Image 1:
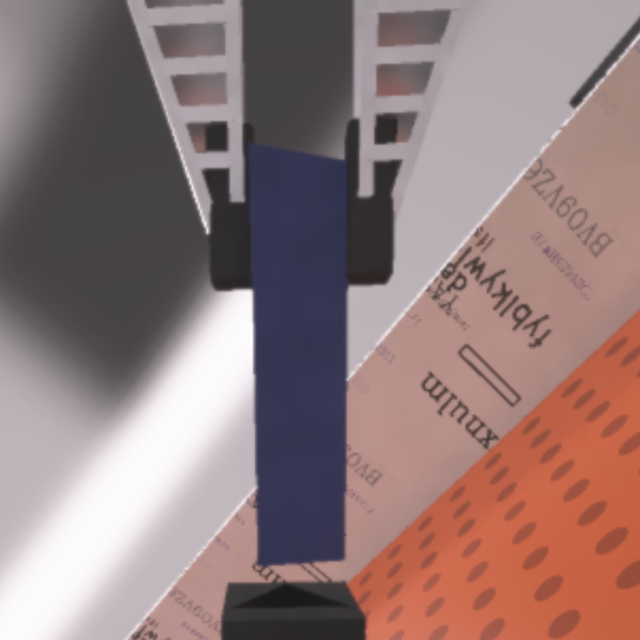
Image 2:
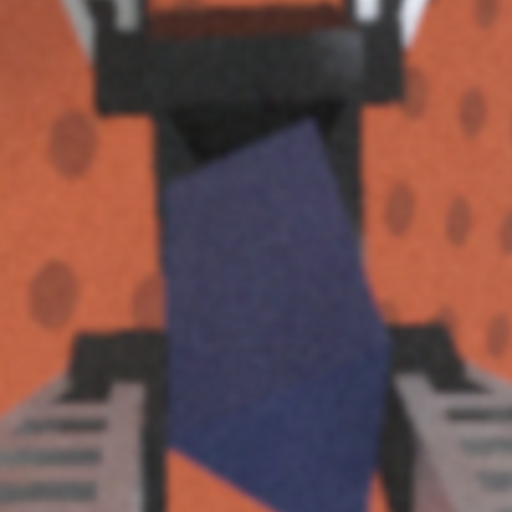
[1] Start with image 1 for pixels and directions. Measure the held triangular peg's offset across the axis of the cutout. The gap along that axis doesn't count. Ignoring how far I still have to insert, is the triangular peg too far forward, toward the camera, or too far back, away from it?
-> It's too far back.
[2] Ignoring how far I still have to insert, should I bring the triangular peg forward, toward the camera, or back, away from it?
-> I should bring it forward.
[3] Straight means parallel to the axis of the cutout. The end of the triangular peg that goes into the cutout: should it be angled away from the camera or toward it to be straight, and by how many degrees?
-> Away from the camera, 5°
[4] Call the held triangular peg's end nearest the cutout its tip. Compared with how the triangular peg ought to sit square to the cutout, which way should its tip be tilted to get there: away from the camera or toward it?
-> Away from the camera
